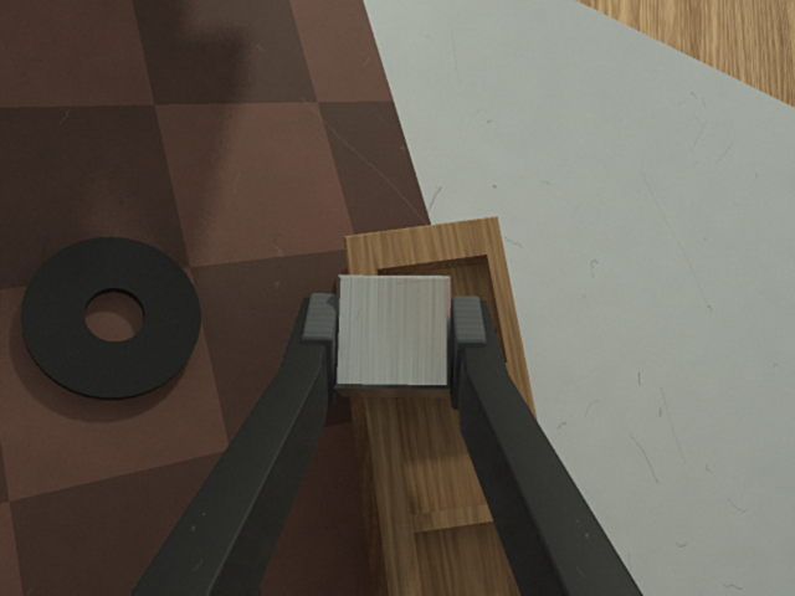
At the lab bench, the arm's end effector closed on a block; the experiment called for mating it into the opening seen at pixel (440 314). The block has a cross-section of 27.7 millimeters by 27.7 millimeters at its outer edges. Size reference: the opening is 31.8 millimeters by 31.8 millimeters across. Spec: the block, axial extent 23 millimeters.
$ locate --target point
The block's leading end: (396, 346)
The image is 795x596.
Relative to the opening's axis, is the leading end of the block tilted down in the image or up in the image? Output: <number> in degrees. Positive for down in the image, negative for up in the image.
-4
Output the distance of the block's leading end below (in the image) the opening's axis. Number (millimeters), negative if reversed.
+10.0
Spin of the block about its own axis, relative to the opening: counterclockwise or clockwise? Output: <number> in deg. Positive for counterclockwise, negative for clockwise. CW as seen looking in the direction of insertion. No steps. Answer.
-9
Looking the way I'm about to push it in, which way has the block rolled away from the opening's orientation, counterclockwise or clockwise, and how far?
Clockwise, 9°.
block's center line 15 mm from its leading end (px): (394, 336)
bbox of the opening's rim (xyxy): [376, 254, 507, 378]
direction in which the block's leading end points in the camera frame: [0.04, 0.23, 0.97]
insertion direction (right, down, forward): [0.00, 0.30, 0.95]
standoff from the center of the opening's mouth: 4.0 mm
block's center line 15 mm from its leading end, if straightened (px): (395, 332)
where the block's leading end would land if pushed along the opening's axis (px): (396, 349)
